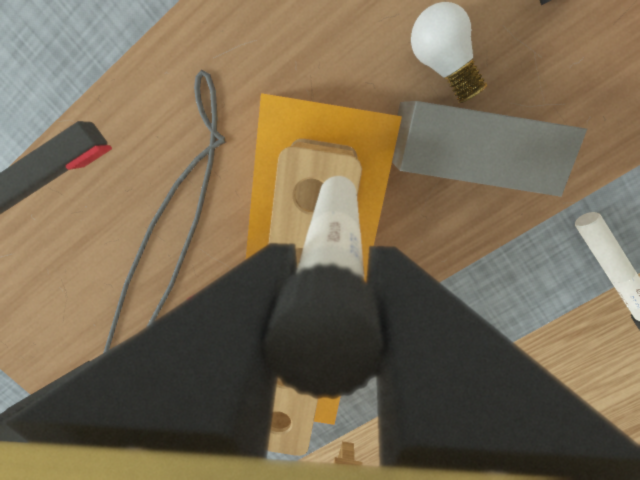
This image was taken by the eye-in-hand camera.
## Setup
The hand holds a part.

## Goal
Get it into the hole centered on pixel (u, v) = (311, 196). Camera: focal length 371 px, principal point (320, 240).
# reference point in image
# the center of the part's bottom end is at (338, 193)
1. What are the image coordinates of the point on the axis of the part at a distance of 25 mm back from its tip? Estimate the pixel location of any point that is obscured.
(336, 211)
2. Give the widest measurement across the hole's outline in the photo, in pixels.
34
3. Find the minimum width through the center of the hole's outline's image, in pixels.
33
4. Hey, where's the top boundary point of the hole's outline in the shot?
(311, 179)
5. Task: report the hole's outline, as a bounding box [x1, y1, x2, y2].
[294, 179, 328, 212]
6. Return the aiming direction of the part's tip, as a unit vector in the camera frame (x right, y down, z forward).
[0.07, -0.36, 0.93]
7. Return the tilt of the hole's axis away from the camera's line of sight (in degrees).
14
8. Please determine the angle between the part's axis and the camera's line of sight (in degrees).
14
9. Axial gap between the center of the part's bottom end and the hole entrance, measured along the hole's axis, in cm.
Can't tell exactly from nearly end-on: probably 2.00 to 3.80 cm. A side view would settle it.
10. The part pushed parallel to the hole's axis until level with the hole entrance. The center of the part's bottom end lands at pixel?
(338, 182)
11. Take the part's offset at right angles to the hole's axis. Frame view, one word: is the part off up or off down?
up
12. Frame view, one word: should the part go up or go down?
down
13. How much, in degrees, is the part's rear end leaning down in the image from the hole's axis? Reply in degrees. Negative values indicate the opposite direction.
1
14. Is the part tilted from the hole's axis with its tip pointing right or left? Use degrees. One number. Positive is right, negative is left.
1
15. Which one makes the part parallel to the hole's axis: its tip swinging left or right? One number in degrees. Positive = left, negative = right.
1
